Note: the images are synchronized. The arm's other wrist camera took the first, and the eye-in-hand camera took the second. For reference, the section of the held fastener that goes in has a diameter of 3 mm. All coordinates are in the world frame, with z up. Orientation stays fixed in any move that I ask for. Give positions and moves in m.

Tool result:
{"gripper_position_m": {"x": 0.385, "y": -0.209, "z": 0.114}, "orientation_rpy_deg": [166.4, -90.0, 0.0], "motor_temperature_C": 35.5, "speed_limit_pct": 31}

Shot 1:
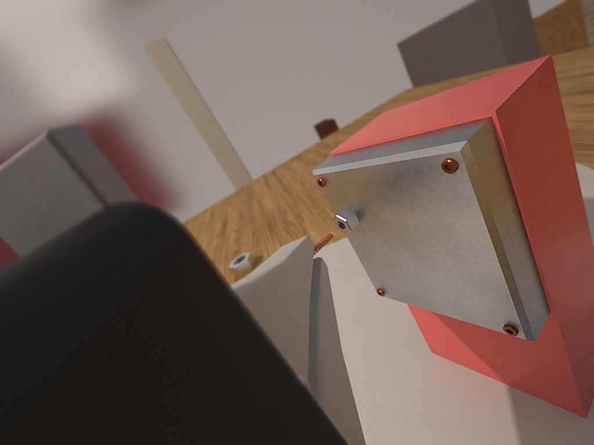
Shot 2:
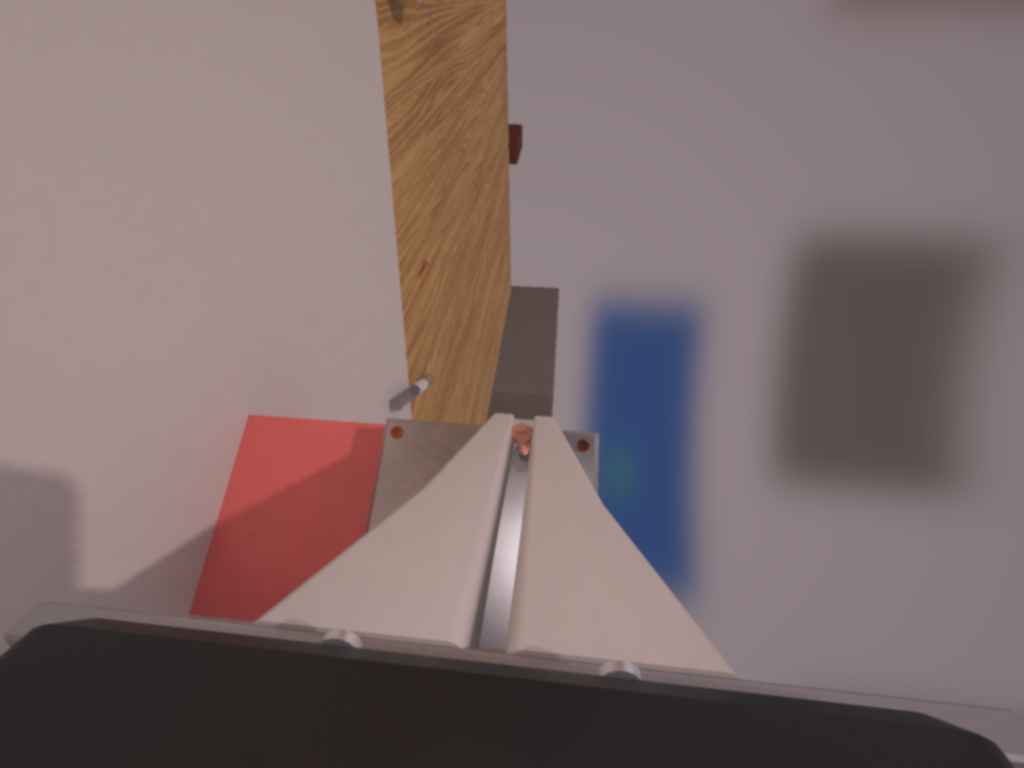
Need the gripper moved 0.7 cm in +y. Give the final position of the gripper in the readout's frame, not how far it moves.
{"x": 0.385, "y": -0.202, "z": 0.114}

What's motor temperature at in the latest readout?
35.5 C
